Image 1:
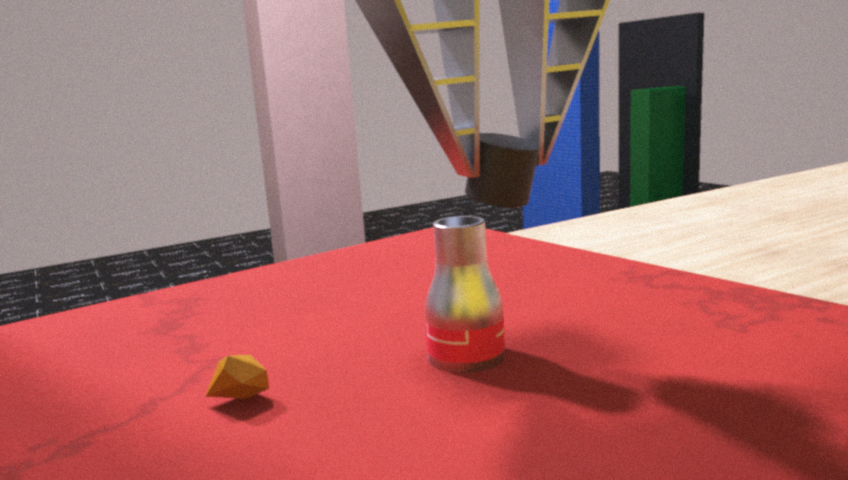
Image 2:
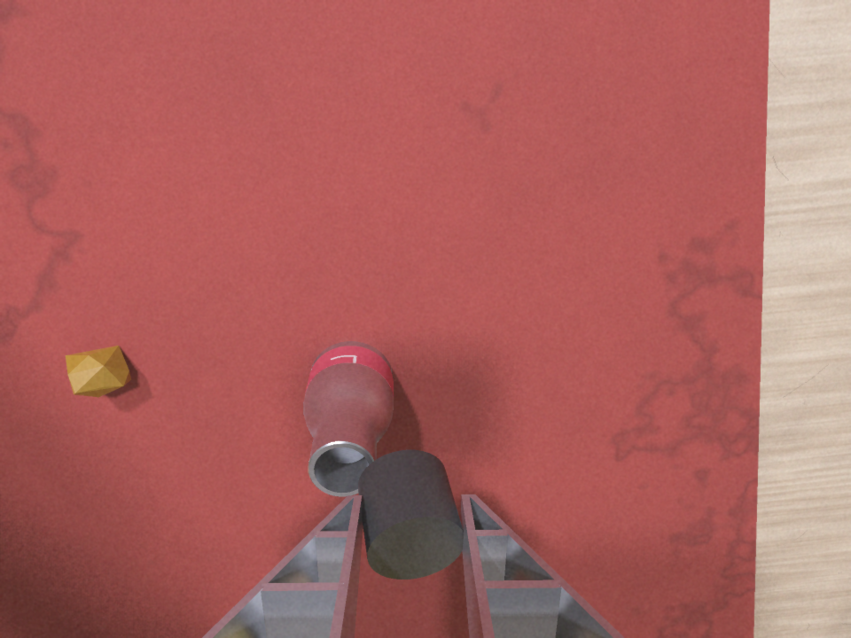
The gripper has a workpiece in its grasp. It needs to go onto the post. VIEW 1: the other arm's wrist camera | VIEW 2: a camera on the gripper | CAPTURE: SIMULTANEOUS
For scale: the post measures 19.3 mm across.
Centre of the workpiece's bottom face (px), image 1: (496, 197)
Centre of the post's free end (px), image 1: (459, 221)
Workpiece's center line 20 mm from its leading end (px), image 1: (506, 146)
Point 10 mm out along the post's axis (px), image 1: (457, 194)
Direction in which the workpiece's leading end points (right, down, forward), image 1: [-0.14, 0.93, 0.35]
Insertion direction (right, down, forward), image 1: [0.07, 0.97, 0.24]
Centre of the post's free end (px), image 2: (342, 470)
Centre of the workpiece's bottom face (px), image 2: (402, 480)
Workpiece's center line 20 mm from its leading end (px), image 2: (415, 542)
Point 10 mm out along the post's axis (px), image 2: (339, 493)
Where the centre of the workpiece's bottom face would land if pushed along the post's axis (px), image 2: (401, 465)
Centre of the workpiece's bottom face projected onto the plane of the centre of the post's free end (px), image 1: (497, 214)

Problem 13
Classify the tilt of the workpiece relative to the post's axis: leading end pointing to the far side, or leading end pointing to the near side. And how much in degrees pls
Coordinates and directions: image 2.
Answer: Near side, 11°

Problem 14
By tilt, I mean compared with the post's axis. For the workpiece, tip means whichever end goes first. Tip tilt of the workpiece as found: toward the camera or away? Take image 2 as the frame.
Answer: As found, the tip is tilted 11° toward the camera.

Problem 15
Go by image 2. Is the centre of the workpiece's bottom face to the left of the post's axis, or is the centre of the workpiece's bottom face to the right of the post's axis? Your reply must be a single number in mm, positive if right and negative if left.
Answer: 16.9

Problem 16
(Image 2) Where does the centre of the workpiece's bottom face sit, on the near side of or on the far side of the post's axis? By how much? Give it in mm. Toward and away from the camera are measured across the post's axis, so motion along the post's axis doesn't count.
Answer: Near side, 2.0 mm

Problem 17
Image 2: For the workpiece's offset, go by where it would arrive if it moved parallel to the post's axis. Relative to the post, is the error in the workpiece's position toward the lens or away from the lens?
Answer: Toward the lens
